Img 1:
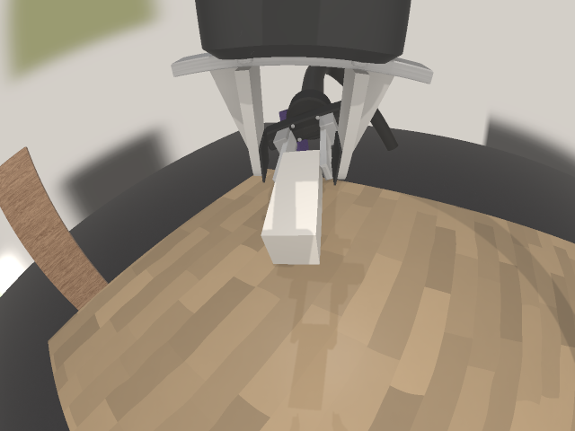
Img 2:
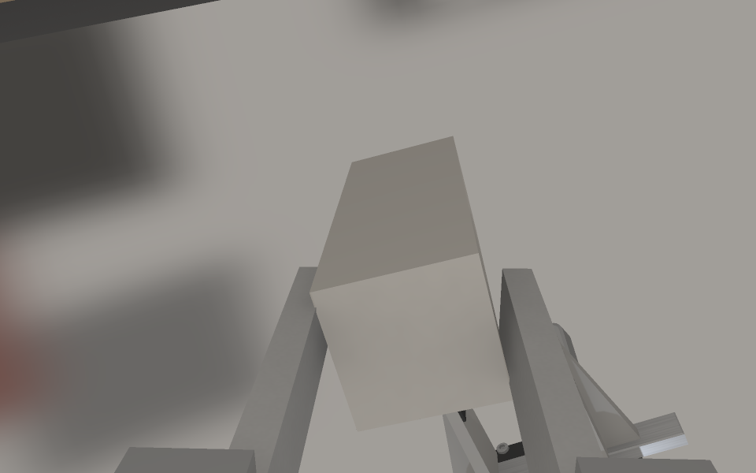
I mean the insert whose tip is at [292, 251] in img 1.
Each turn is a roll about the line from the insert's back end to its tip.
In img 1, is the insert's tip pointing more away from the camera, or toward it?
Toward

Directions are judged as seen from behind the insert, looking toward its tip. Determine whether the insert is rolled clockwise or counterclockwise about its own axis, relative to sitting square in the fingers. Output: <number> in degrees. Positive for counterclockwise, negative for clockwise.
+15
